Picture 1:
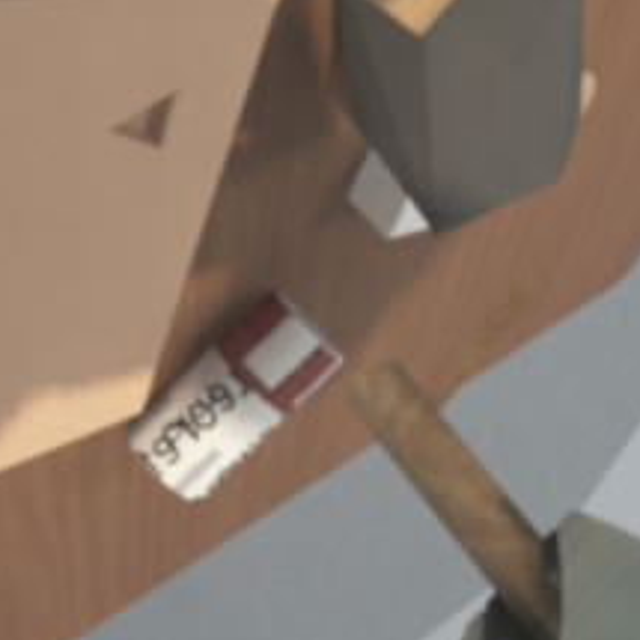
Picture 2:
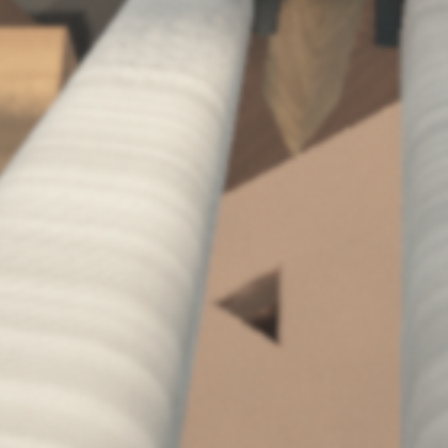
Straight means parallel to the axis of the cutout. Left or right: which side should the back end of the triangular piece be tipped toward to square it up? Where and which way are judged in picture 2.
Left
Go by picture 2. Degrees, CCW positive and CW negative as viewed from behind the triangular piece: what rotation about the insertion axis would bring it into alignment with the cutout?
35°
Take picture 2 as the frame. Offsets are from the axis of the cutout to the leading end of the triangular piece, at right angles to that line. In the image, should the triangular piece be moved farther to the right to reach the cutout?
No
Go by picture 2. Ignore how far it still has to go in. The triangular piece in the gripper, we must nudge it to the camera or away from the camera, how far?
To the camera, 8.4 mm.
